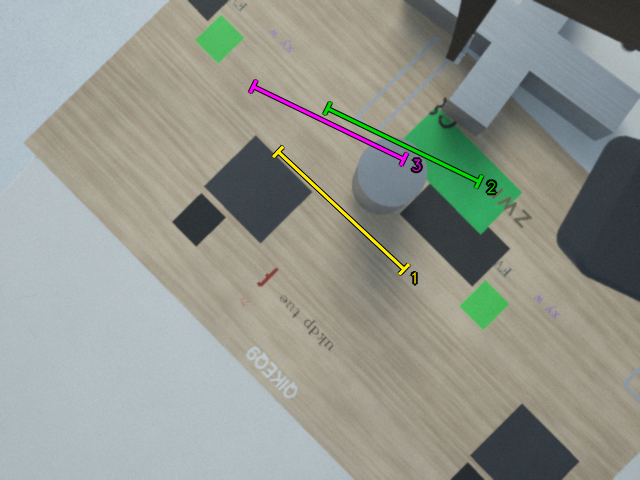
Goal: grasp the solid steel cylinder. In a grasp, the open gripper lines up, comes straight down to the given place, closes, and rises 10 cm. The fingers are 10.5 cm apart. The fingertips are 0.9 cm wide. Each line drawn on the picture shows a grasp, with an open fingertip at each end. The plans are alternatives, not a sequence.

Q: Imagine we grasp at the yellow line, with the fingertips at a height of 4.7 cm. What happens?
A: The fingers miss it, and close on air.

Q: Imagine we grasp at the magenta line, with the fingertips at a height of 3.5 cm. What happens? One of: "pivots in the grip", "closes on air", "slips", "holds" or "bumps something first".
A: bumps something first

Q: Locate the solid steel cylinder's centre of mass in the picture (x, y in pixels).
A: (386, 178)
